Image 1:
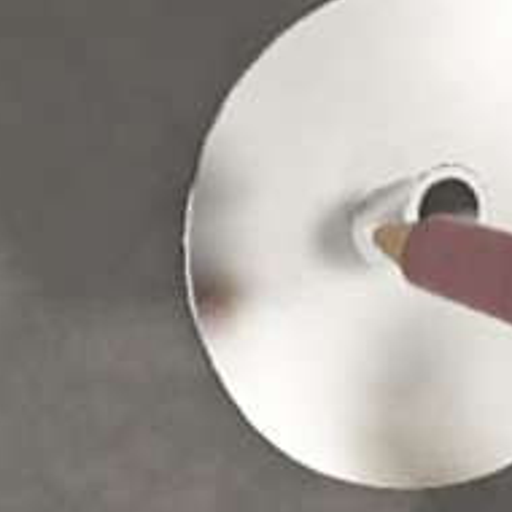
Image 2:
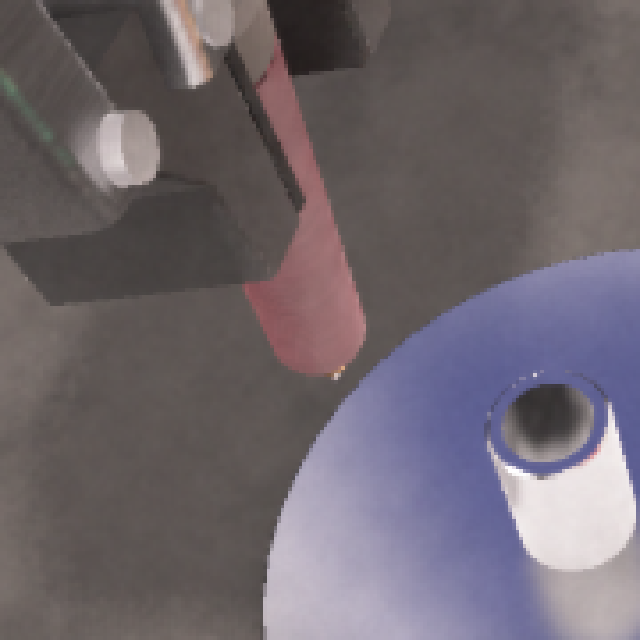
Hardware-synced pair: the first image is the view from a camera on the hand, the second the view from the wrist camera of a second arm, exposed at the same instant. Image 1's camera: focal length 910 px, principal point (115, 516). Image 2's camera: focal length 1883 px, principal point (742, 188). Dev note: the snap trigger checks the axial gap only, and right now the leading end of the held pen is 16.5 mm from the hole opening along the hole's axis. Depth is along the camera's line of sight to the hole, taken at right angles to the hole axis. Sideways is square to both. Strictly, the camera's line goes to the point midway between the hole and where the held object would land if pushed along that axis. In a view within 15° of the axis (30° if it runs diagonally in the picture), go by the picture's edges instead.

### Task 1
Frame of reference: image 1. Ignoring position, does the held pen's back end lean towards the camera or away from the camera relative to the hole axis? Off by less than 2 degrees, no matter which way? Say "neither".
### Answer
Away
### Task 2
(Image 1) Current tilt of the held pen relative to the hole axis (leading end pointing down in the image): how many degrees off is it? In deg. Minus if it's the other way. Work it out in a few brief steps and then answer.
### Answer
Leading end at (364, 230)
30 mm back along its center line: (494, 272)
If it were straight, that would be at (462, 204)
The difference has a component of 75.6 px down in the image
At about 8.05 px/mm, that's 75.6 / 8.05 = 9.4 mm
Its back end leans asin(9.4 / 30) = 18° that way, so its leading end points up in the image
Answer: -18
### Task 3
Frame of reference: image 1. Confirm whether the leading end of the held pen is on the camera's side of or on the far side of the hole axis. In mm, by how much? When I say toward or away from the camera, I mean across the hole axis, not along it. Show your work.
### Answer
Image 1: leading end at (364, 230), hole at (448, 211)
Image 2: leading end at (335, 374), hole at (548, 422)
Let g be the gap along the axis, d the offset away from image 1's camera, and s the offset downward in image 1
s ≈ -0.6 mm
In image 1 it looks -12.5 mm out along the axis: 0.47 g + 0.88 d = -12.5
In image 2 it looks 13.2 mm out along the axis: 0.56 g - 0.15 d - 0.81 s = 13.2
Solving: g = 16.5 mm, d = -23.0 mm
Answer: Camera's side, 23.0 mm
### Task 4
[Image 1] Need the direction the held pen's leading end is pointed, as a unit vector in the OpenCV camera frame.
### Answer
[-0.33, -0.45, 0.83]
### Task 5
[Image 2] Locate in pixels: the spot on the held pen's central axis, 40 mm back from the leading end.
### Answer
(289, 257)
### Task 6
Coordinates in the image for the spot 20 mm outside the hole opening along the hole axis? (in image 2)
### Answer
(519, 330)
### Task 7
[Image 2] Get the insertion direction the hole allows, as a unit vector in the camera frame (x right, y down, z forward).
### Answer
[0.09, 0.64, 0.77]
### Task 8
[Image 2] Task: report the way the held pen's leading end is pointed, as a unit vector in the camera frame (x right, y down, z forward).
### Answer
[-0.09, 0.38, 0.92]
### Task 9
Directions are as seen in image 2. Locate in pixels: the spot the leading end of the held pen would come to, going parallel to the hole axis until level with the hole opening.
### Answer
(368, 447)
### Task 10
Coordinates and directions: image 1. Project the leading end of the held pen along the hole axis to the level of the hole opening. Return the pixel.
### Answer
(326, 240)
